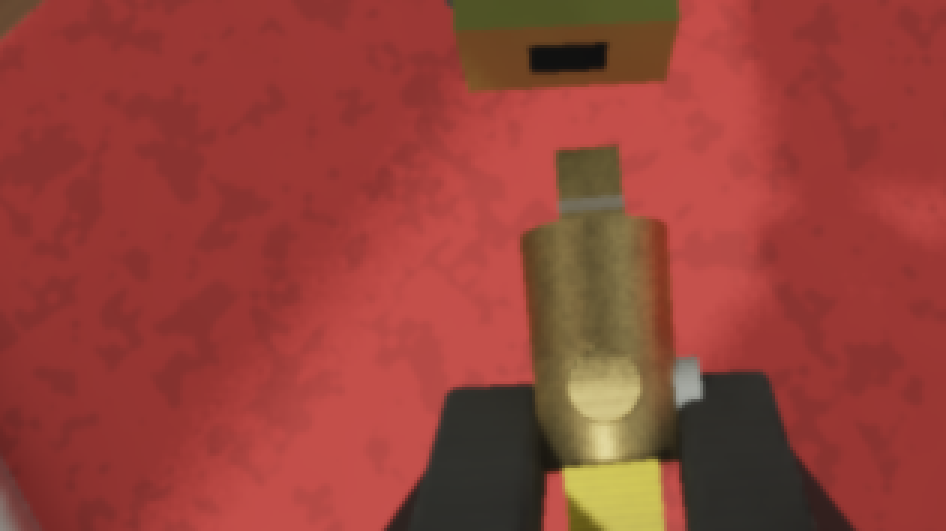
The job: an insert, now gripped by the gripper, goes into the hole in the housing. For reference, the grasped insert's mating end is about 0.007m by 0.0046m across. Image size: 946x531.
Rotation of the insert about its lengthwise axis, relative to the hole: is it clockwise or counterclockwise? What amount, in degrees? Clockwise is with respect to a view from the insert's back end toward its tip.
Counterclockwise, 2°
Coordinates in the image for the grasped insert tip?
(587, 156)
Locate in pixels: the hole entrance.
(567, 58)
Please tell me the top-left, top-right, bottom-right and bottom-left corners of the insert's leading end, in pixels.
(553, 149), (618, 143), (619, 163), (557, 168)
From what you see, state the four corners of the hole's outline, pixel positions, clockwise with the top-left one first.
(527, 46), (608, 42), (605, 70), (529, 74)
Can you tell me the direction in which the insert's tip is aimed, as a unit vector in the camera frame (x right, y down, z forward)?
[-0.09, -0.97, 0.21]
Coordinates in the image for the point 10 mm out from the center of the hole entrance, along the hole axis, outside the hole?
(575, 197)
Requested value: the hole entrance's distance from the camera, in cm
12.1 cm
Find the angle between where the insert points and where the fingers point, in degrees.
68°
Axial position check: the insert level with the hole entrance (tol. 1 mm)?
No
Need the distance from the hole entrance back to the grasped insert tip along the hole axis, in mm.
6.7 mm
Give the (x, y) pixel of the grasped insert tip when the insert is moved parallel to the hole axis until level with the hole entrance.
(582, 66)
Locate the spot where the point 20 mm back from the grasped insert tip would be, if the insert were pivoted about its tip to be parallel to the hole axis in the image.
(603, 438)
